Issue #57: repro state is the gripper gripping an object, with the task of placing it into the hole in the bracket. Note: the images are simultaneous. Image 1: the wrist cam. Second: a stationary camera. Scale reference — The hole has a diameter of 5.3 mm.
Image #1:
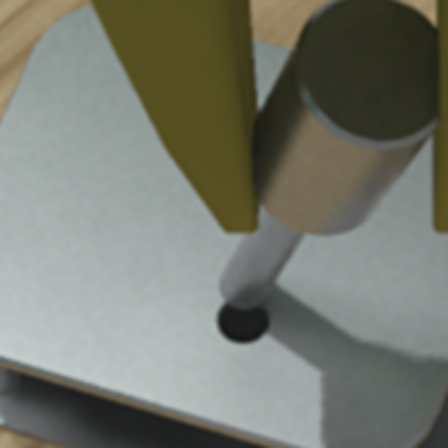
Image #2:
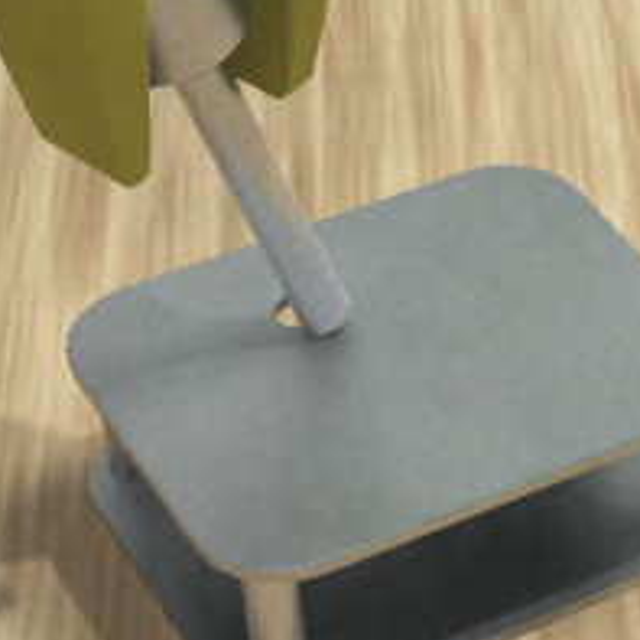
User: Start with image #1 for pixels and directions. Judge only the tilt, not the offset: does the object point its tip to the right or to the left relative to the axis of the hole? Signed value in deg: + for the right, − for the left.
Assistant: -13
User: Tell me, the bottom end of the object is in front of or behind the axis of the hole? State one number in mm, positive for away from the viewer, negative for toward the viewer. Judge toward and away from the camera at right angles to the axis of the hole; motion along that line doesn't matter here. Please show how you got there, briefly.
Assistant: Image #1: tip at (243, 285), hole at (243, 319)
Image #2: tip at (326, 315), hole at (301, 308)
Let g be the gap along the axis, d the offset away from image #1's camera, and s the offset to the right in image #1
s ≈ 0.4 mm
In image #1 it looks 3.4 mm out along the axis: 0.47 g + 0.88 d = 3.4
In image #2 it looks -0.8 mm out along the axis: 0.79 g - 0.41 d - 0.46 s = -0.8
Solving: g = 1.0 mm, d = 3.4 mm
=> +3.4
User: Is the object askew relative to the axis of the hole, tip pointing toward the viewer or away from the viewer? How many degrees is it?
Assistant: away, 12°
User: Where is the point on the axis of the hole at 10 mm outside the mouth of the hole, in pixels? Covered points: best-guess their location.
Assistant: (237, 270)
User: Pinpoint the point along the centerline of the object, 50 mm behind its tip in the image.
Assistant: (362, 91)
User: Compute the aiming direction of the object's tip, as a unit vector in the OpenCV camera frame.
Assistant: [-0.25, 0.17, 0.95]
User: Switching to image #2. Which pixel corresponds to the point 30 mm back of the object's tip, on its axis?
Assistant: (198, 71)
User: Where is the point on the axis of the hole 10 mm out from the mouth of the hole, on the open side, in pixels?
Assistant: (292, 222)
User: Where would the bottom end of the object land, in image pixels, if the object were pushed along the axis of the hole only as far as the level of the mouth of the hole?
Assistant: (326, 322)
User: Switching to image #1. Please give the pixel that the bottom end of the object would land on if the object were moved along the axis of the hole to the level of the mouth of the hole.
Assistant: (243, 289)
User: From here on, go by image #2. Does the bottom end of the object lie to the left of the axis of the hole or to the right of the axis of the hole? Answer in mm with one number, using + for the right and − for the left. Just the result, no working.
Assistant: +2.3
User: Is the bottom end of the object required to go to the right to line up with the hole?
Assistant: no
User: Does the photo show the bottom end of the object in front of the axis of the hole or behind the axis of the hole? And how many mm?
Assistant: in front, 2.5 mm
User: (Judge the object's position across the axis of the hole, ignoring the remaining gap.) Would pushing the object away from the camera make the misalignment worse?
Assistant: No
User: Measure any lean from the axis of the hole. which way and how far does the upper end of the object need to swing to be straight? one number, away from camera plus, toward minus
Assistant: +2°
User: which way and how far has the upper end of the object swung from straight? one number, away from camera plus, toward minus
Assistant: -2°
